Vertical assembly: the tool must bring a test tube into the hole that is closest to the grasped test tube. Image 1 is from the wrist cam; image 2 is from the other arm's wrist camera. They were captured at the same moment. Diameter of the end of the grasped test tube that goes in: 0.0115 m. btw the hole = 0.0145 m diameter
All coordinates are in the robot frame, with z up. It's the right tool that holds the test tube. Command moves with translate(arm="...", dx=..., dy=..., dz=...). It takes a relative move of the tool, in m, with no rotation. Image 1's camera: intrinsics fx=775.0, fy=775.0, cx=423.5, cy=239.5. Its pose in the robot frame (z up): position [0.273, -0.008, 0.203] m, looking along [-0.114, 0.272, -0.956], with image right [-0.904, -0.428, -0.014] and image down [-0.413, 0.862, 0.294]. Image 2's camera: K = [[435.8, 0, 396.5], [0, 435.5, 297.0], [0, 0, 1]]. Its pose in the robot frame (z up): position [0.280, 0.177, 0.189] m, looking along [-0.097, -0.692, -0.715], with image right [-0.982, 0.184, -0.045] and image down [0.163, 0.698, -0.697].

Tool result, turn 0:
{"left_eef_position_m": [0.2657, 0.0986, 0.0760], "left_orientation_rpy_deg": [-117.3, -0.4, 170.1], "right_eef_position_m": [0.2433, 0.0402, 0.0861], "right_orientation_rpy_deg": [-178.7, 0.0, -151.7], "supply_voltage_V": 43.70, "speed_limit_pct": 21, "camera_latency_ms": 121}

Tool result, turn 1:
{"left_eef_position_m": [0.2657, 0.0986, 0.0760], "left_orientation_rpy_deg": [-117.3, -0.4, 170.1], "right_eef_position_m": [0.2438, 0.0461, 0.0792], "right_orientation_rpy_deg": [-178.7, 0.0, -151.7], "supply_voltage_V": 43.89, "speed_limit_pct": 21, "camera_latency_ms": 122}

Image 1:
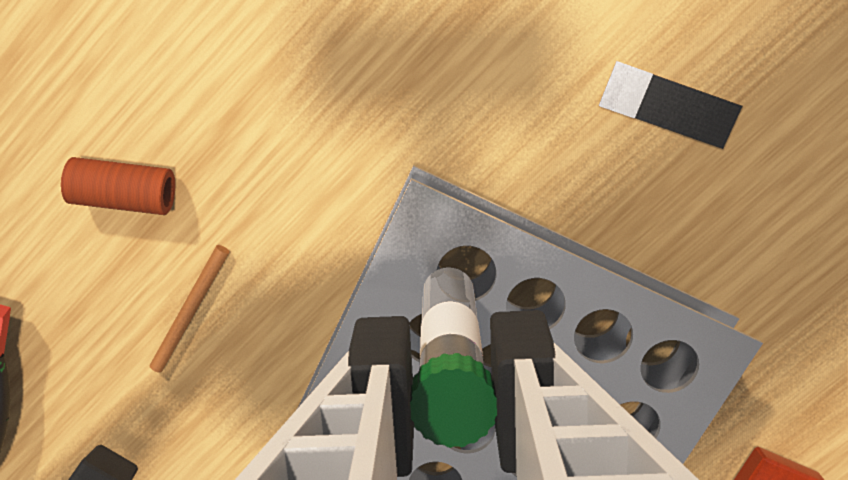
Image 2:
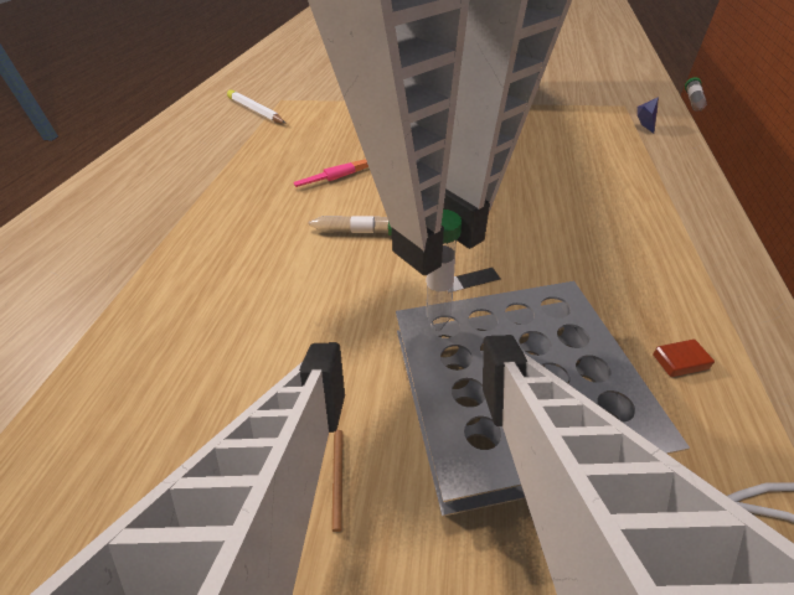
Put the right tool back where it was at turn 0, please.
translate(arm="right", dx=-0.0005, dy=-0.0059, dz=0.0069)

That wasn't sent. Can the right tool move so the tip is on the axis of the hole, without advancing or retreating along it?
translate(arm="right", dx=-0.0041, dy=-0.0020, dz=0.0000)
